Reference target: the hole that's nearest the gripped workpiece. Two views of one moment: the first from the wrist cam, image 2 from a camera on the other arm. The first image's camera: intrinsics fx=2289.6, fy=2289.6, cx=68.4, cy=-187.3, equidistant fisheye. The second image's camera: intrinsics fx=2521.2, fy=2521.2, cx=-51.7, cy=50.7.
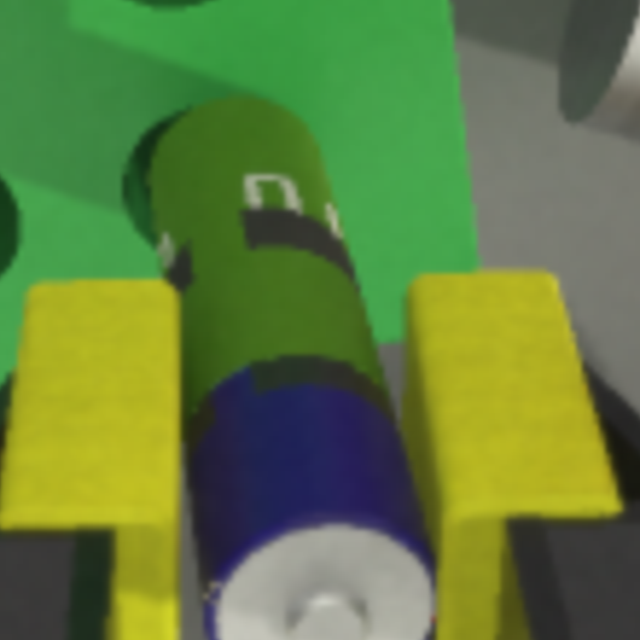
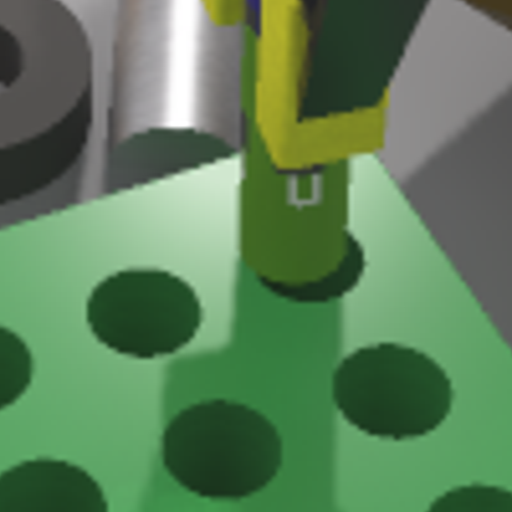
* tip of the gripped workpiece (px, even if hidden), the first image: (236, 173)
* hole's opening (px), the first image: (214, 187)
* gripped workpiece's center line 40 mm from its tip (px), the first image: (315, 562)
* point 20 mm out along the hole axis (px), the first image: (217, 358)
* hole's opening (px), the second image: (307, 258)
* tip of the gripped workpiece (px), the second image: (291, 248)
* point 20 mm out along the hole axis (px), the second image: (321, 118)
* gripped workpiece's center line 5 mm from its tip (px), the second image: (293, 211)
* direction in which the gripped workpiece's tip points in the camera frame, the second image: [0.06, 0.76, 0.65]
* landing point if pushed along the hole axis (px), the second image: (291, 251)
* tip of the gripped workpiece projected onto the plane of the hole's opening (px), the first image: (235, 169)
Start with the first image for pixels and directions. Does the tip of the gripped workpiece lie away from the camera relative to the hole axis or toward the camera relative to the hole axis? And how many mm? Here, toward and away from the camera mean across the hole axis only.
toward, 1.2 mm
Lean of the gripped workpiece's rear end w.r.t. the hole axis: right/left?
right
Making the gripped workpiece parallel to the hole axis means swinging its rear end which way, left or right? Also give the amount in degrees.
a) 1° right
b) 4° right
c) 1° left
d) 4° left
d
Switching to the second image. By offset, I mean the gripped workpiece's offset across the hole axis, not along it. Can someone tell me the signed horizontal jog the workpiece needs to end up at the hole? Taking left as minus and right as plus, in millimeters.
+1.6 mm
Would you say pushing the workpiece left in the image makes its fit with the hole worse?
Yes
